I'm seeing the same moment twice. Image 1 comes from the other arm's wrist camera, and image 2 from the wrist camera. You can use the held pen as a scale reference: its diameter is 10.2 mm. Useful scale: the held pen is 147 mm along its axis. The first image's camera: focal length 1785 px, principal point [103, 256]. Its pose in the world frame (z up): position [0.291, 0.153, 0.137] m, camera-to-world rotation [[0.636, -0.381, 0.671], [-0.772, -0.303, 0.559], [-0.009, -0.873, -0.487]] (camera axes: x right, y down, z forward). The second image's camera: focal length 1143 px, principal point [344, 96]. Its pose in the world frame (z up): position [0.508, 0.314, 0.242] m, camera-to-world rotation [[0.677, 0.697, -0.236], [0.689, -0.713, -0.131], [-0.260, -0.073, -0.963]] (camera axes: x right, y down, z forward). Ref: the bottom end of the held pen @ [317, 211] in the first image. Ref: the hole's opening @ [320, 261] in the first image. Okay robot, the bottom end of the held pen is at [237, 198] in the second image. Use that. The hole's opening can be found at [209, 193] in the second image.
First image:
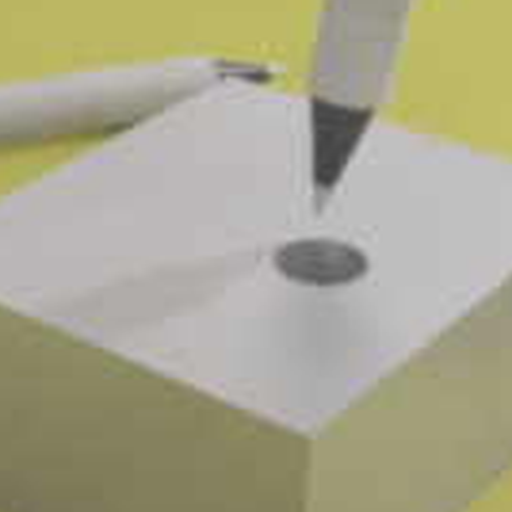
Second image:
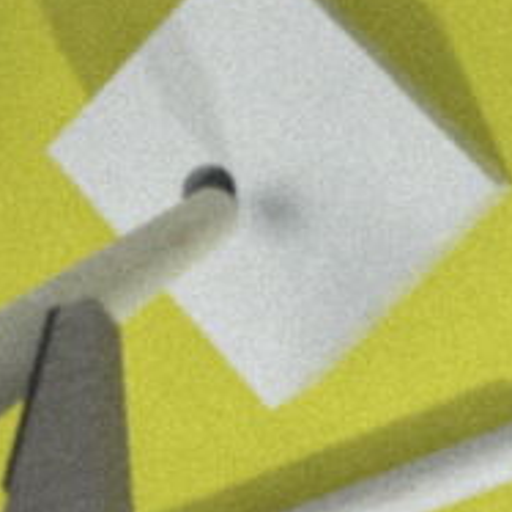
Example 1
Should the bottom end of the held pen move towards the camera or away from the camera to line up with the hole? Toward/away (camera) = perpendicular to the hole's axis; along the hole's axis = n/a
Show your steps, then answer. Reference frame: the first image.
The first image: leading end at [317, 211], hole at [320, 261]
The second image: leading end at [237, 198], hole at [209, 193]
Let g be the gap along the axis, d the offset away from the first image's camera, and s the offset to the right in the first image
s ≈ -0.8 mm
In the first image it looks 6.1 mm out along the axis: 0.87 g + 0.49 d = 6.1
In the second image it looks -5.5 mm out along the axis: 0.37 g - 0.9 d + 0.24 s = -5.5
Solving: g = 3.0 mm, d = 7.1 mm
Final answer: towards

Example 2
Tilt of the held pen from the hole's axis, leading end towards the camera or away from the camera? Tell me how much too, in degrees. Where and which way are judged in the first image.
towards, 6°
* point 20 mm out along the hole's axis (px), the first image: [329, 109]
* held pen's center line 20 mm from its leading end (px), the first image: [353, 58]
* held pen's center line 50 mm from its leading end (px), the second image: [140, 264]
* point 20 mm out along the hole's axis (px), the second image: [167, 194]
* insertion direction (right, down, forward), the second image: [0.26, 0.07, 0.96]
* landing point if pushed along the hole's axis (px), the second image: [243, 198]
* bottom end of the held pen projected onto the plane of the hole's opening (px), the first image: [315, 233]
